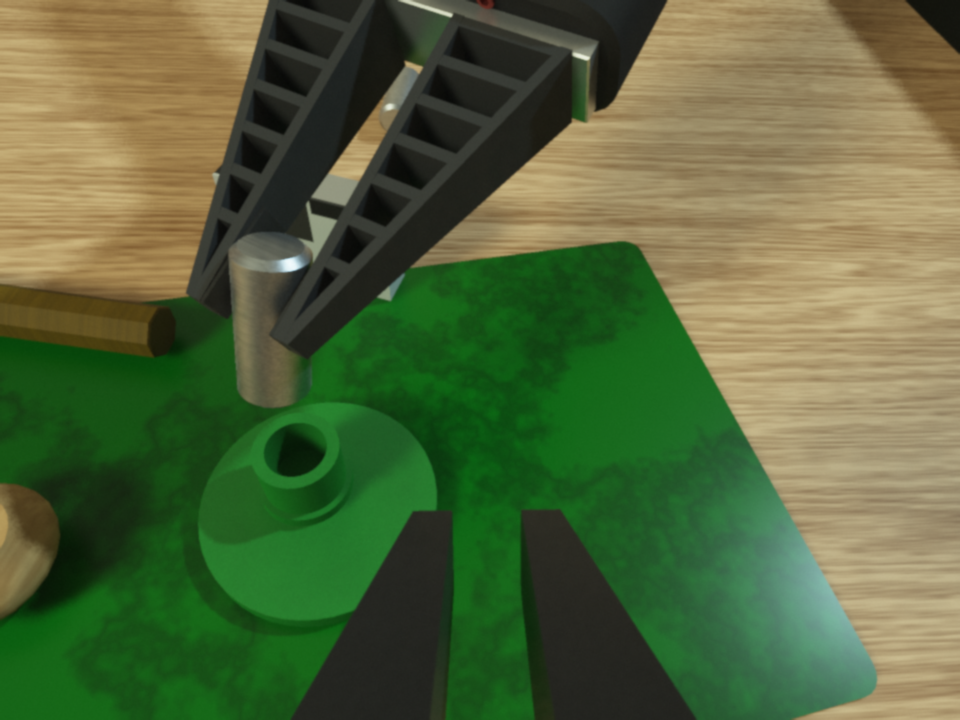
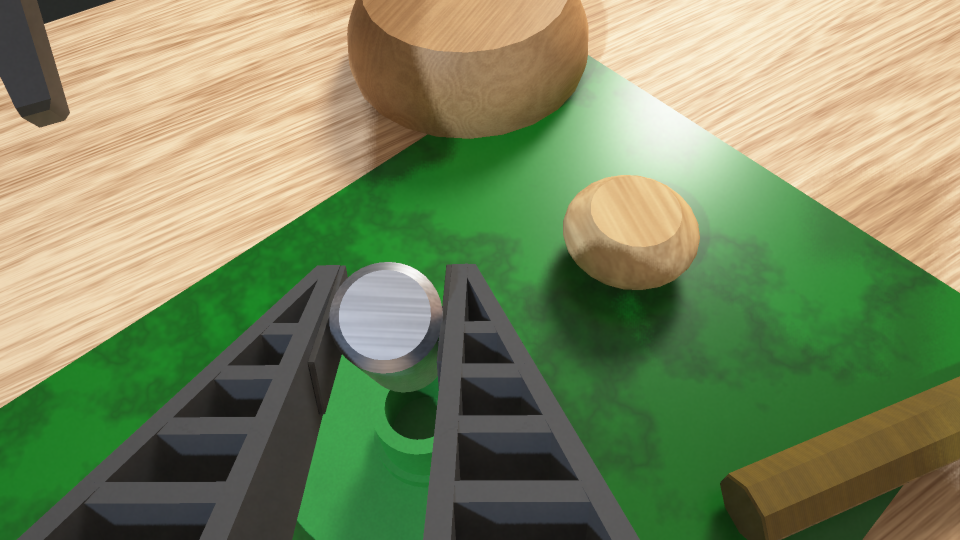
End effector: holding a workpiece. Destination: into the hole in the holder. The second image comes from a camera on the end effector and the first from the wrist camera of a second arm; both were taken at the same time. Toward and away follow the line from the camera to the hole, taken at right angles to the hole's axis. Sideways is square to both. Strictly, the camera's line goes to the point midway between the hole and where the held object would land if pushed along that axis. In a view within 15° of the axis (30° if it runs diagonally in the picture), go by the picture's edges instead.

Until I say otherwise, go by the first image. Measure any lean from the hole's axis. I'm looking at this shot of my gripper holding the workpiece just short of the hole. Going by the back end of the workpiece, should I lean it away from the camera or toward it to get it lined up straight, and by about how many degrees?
Toward the camera, 14°

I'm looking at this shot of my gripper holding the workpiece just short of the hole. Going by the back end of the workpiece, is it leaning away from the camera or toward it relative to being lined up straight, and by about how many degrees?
Away from the camera, 14°

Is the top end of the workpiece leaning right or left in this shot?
Right.

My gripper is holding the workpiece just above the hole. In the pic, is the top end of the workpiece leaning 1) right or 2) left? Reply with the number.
1

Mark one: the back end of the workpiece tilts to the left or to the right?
right
